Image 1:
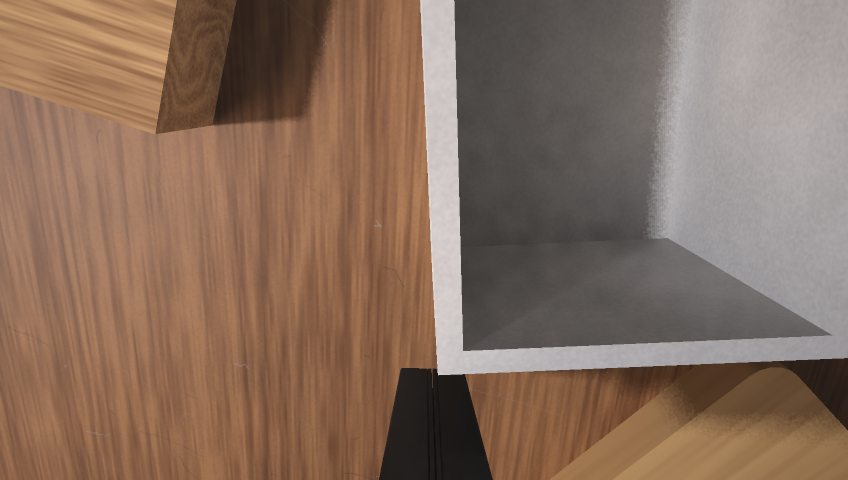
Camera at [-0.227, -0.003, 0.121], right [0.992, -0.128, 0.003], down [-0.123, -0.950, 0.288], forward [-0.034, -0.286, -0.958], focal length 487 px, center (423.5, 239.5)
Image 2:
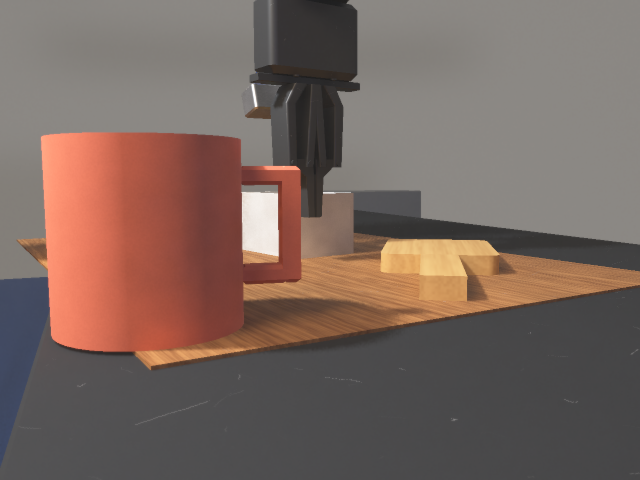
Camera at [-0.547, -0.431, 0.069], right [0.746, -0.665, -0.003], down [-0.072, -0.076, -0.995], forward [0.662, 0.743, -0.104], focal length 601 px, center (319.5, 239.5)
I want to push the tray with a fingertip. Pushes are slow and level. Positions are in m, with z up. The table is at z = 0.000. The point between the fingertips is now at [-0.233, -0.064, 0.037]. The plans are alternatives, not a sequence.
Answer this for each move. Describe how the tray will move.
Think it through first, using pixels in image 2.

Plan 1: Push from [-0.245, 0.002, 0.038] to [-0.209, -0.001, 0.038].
Center of mass: [295, 227]
Path: [248, 212] to [283, 211]
The line of the push goes through the center of mass.
That leaves almost no lever to turn it.
Answer: It slides along with almost no turn.

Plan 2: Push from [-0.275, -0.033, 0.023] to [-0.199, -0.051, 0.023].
Center of mass: [295, 227]
Path: [242, 234] to [328, 230]
Looking along the push, its line passes 0.049 m right of the center of mass.
Pushing on the right turns it counterclockwise.
Answer: It slides, and turns counterclockwise by about 35° (seen from above).

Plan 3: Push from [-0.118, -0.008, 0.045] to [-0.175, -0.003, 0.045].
Center of mass: [295, 227]
Path: [359, 201] to [312, 202]
The line of the push goes through the center of mass.
That leaves almost no lever to turn it.
Answer: It slides along with almost no turn.
